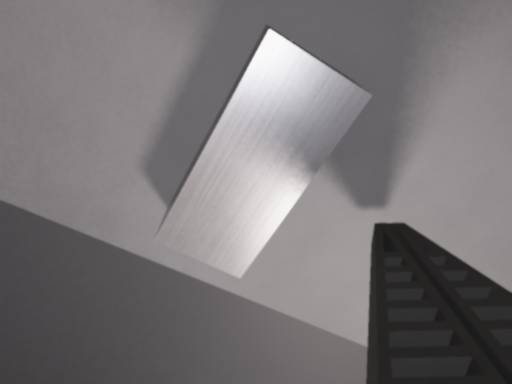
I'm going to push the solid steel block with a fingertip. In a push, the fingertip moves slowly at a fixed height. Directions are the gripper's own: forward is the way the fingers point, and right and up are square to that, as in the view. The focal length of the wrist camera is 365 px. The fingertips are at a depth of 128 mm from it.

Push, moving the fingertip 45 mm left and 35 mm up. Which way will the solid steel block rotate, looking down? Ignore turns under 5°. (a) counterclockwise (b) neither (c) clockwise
a

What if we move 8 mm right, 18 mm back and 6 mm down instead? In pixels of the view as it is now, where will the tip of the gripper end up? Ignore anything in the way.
[428, 280]

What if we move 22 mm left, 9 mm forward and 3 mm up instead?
[319, 214]

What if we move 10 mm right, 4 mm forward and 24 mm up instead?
[426, 166]

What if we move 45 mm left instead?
[258, 236]

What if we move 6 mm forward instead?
[382, 225]

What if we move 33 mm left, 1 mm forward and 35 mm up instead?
[294, 139]

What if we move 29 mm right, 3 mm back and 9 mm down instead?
[467, 257]
